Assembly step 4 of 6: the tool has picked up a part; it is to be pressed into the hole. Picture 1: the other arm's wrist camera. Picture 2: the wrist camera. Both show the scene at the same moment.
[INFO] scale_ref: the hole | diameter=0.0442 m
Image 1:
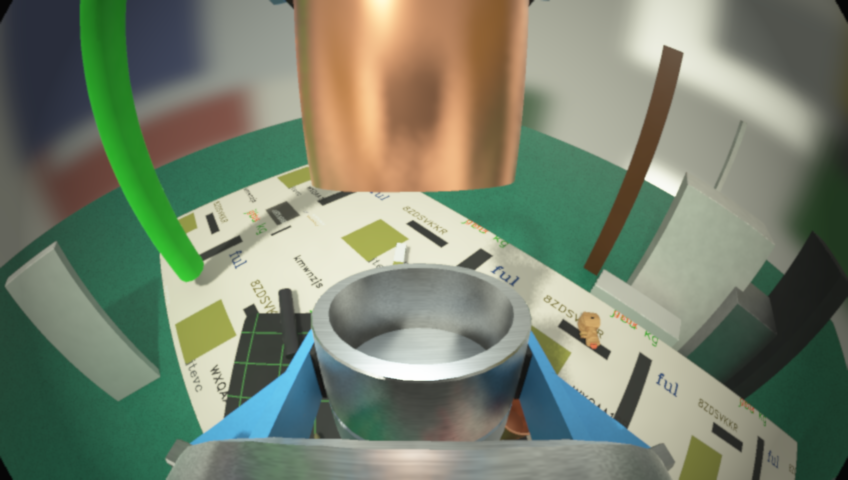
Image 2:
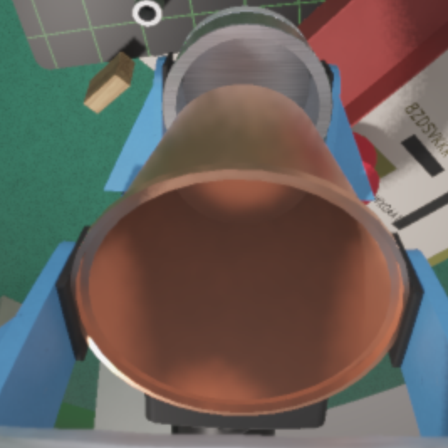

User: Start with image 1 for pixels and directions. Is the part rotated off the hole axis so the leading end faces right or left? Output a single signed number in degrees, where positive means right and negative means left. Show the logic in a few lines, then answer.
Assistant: Leading end at [413, 176]
30 mm back along its center line: [411, 31]
If it were straight, that would be at [414, 32]
The difference has a component of 3.1 px left
At about 5.06 px/mm, that's 3.1 / 5.06 = 0.6 mm
Its back end leans asin(0.6 / 30) = 1° that way, so its leading end points right
Answer: 1
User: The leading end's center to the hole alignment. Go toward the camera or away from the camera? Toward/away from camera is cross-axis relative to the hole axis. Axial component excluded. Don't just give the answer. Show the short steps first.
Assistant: Image 1: leading end at [413, 176], hole at [421, 303]
Image 2: leading end at [242, 160], hole at [247, 108]
Let g be the gap along the axis, d the offset away from image 1's camera, and s the offset to the right in image 1
s ≈ -1.8 mm
In image 1 it looks 24.7 mm out along the axis: 0.87 g + 0.5 d + 0.01 s = 24.7
In image 2 it looks 12.7 mm out along the axis: 0.34 g - 0.94 d + 0.09 s = 12.7
Solving: g = 30.0 mm, d = -2.8 mm
Answer: away
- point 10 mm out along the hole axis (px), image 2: [248, 120]
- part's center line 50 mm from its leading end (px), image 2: [239, 294]
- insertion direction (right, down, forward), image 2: [-0.02, -0.32, 0.95]
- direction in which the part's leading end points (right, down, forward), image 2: [0.01, -0.33, 0.94]
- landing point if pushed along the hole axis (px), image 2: [241, 117]
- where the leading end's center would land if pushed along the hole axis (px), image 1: [413, 309]
